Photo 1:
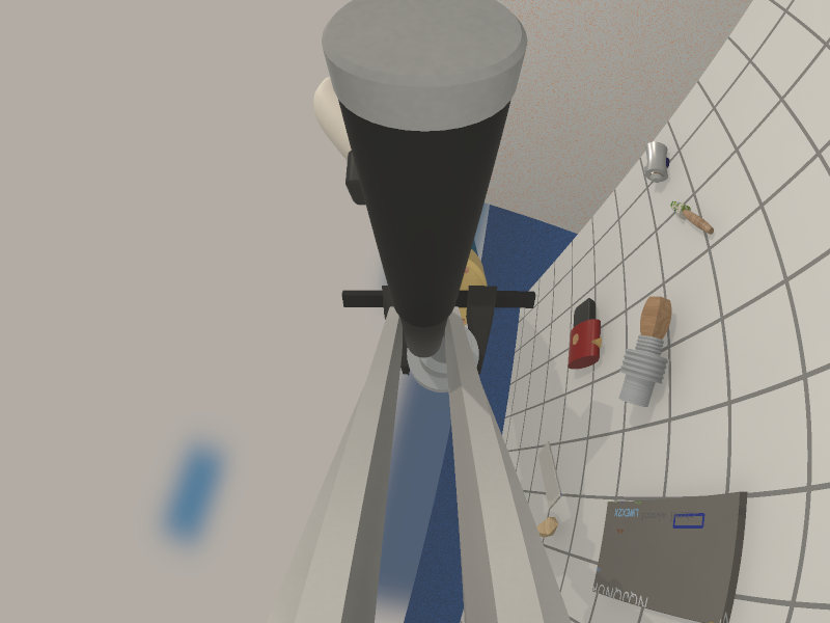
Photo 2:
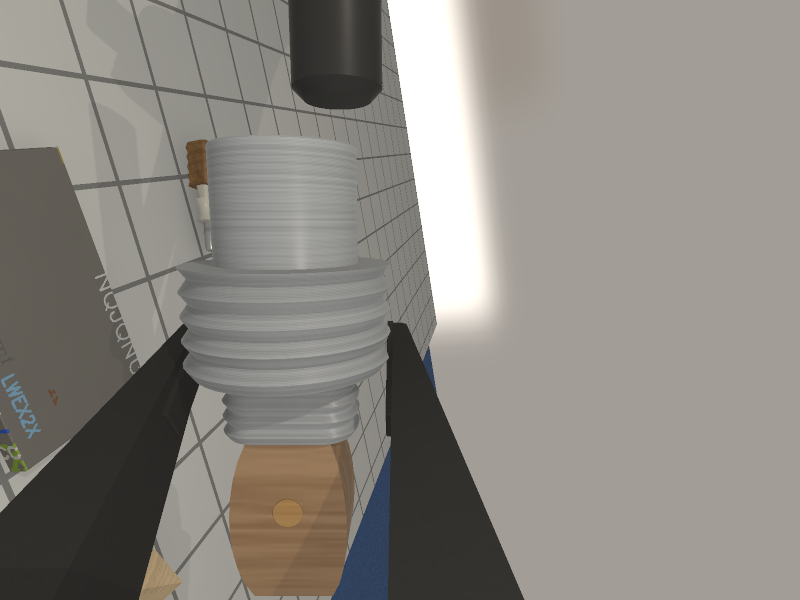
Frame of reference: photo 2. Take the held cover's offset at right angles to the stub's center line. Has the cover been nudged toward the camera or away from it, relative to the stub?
Away from it
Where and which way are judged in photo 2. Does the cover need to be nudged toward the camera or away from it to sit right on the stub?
Toward it
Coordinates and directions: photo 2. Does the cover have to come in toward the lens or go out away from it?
in
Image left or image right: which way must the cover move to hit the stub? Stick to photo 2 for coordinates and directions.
Image right
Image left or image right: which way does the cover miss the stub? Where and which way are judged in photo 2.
Image left
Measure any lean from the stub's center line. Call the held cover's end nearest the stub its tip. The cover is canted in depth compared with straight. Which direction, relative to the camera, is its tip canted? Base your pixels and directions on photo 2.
Toward the camera
